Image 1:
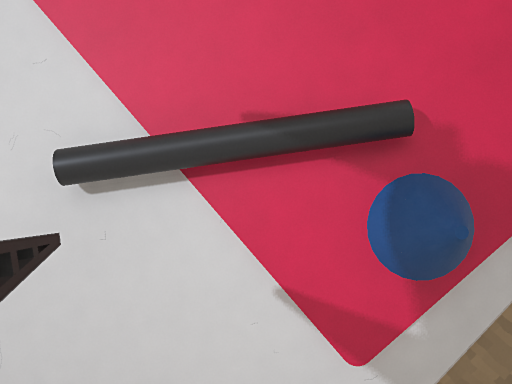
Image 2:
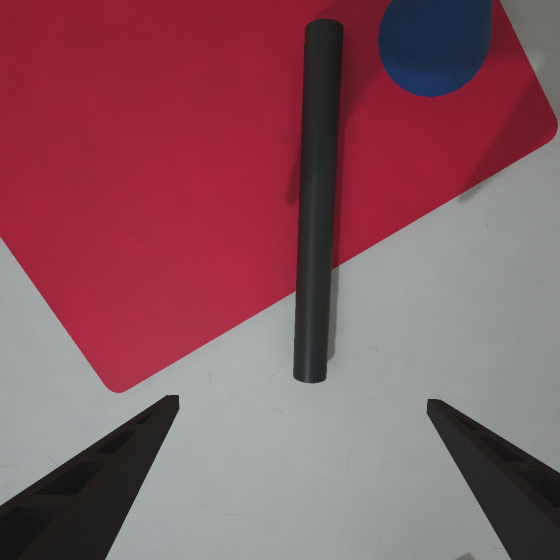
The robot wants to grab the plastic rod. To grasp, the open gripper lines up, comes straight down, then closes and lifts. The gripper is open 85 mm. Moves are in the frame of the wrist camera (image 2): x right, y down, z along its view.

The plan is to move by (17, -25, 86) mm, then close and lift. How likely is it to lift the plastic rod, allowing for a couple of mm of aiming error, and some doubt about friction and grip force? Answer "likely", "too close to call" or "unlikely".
likely

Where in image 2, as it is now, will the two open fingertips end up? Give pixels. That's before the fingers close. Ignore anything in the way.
(249, 309) and (396, 310)

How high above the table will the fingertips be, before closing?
9 mm

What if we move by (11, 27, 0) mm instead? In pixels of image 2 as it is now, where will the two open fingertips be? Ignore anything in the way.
(209, 479) and (458, 484)

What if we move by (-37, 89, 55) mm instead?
(135, 544) and (306, 549)

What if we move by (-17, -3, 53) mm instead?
(175, 359) and (348, 361)

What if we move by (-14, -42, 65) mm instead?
(186, 280) and (349, 281)

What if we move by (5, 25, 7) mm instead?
(197, 465) and (433, 470)

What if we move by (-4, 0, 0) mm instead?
(168, 402) and (415, 406)

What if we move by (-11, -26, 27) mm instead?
(170, 319) and (374, 320)
